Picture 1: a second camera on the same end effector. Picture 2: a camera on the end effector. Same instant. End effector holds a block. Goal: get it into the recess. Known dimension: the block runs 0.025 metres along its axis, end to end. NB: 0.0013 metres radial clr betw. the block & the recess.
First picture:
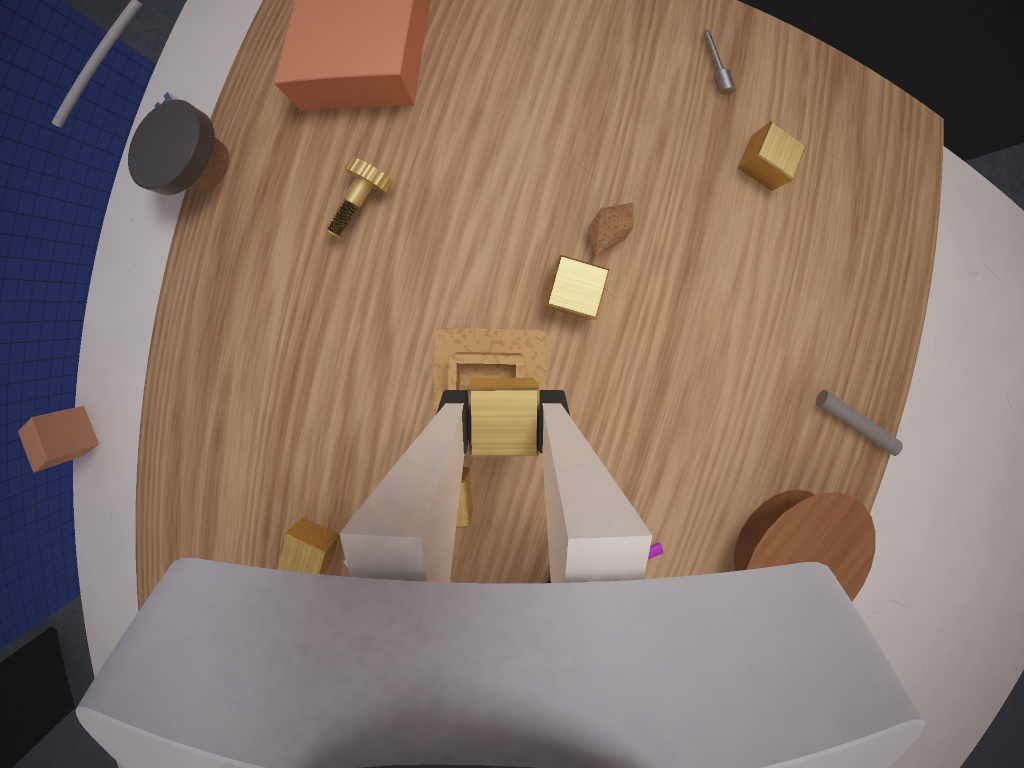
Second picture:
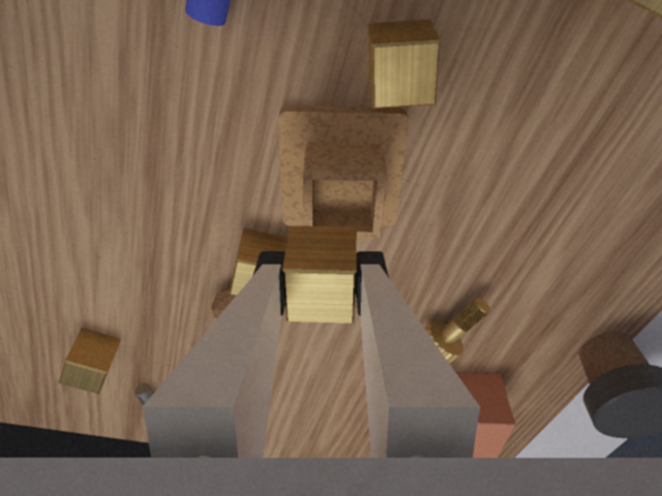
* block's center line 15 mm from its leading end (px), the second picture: (321, 278)
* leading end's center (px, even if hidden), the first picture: (502, 408)
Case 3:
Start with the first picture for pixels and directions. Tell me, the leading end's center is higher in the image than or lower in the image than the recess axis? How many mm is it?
1.7 mm lower
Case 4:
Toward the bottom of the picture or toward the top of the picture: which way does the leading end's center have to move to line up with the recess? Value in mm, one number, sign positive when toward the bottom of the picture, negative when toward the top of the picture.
-1.7
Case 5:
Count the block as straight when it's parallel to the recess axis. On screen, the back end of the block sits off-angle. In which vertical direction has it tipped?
Down
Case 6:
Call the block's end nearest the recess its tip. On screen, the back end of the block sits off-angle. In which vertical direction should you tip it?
Up
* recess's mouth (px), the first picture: (485, 393)
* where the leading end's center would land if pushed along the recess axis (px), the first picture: (503, 397)
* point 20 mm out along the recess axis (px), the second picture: (344, 237)
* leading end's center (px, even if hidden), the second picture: (323, 250)
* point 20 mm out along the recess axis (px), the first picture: (482, 399)
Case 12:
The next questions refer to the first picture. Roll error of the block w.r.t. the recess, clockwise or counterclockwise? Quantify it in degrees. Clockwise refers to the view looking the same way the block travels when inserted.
1° counterclockwise
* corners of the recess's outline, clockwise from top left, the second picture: (312, 179), (377, 181), (372, 232), (312, 231)
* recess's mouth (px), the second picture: (343, 207)
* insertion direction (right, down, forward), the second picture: [0.00, -0.64, 0.77]
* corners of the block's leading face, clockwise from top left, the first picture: (473, 380), (531, 379), (530, 435), (474, 435)
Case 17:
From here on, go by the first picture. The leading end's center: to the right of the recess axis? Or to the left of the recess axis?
right
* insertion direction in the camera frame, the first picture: [0.00, -0.11, 0.99]
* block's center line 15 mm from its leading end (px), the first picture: (503, 416)
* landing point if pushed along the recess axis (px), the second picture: (324, 203)
